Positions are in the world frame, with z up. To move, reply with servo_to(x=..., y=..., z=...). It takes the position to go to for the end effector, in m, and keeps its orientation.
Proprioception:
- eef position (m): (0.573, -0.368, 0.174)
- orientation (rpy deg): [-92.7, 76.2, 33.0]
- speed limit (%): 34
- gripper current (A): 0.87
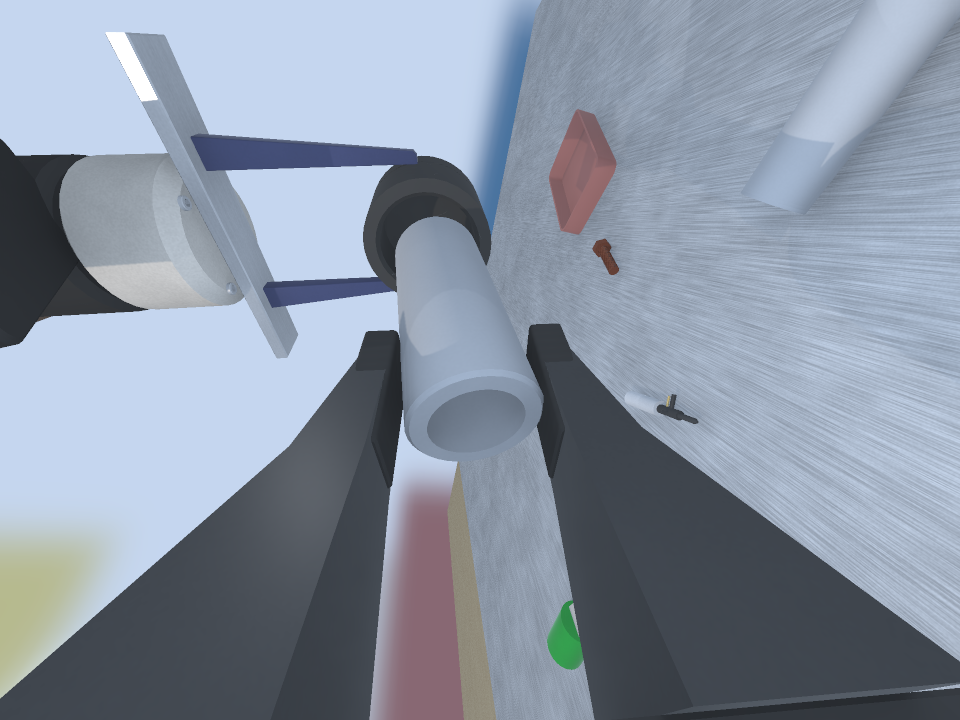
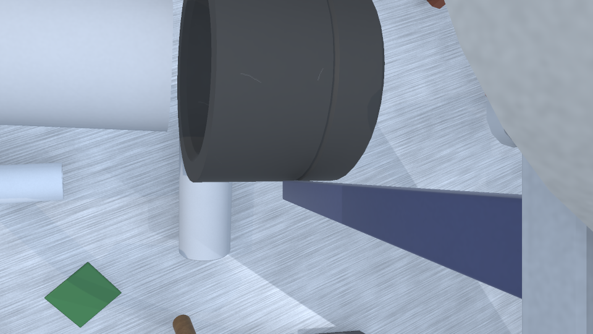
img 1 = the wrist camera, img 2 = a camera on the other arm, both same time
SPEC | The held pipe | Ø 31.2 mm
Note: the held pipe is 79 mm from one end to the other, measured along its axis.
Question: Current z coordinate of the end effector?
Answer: 0.174
